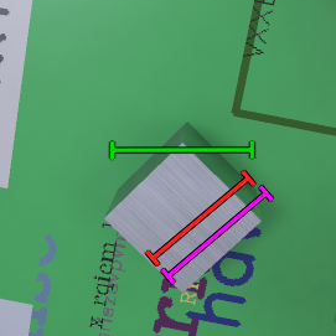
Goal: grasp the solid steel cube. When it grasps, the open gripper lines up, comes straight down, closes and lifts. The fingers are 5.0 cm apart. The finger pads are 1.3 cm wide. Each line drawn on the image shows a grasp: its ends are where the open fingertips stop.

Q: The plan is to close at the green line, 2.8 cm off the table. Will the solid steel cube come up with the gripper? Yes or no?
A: No
